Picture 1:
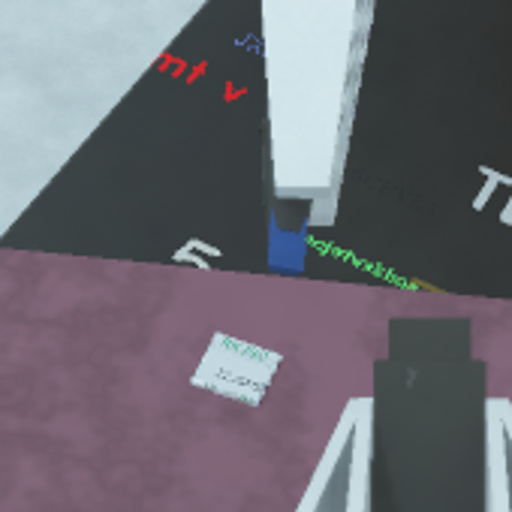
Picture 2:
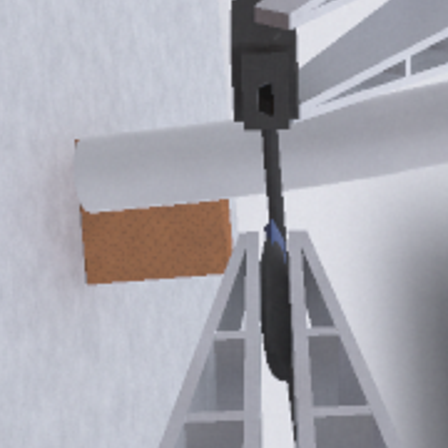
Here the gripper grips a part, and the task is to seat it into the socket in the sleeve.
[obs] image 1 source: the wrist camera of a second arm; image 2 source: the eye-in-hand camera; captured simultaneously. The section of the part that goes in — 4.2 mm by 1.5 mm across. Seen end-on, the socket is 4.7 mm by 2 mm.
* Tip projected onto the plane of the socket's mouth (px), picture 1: [281, 327]

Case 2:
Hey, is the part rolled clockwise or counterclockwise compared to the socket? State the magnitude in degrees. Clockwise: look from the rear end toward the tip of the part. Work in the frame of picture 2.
Counterclockwise, 23 deg
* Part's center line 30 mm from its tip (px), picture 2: [277, 360]
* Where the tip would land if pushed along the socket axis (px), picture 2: [272, 207]

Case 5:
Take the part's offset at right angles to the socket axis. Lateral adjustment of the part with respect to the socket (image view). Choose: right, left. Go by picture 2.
Left

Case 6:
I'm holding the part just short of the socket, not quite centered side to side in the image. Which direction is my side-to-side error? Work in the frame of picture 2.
Rightward.

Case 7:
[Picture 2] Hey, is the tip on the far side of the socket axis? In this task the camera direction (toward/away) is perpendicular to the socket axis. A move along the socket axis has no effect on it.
Yes

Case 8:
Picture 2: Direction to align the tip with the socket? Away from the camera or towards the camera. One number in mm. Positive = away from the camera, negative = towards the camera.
-16.3
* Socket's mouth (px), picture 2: [265, 99]
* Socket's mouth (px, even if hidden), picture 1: [430, 330]
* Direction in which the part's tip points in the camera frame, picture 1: [0.02, 0.88, -0.48]
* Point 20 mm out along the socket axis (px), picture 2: [267, 167]
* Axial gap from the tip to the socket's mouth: 7.2 mm
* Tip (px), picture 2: [273, 232]
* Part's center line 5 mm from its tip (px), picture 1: [286, 231]
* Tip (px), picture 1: [284, 270]

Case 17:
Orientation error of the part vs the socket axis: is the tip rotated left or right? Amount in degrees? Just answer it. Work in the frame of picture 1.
0 deg
